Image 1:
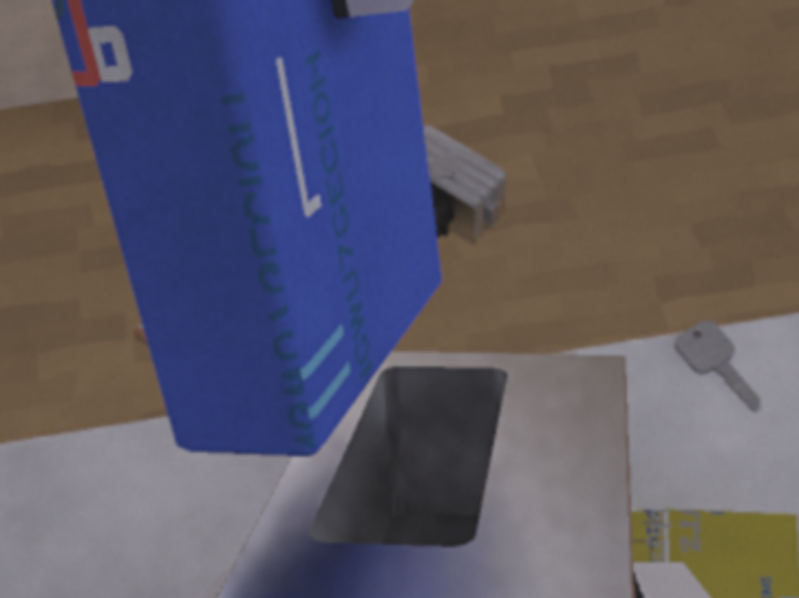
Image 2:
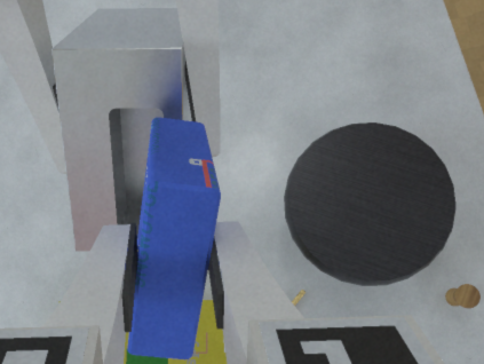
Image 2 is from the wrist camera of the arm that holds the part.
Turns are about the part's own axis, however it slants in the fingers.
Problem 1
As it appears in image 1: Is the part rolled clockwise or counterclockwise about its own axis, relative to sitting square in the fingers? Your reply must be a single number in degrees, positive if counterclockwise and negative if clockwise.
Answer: -9
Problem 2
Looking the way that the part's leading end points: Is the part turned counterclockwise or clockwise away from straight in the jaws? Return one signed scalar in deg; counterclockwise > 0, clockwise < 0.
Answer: -9
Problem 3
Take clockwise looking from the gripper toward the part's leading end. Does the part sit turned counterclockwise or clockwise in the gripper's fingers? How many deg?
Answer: Clockwise, 9°
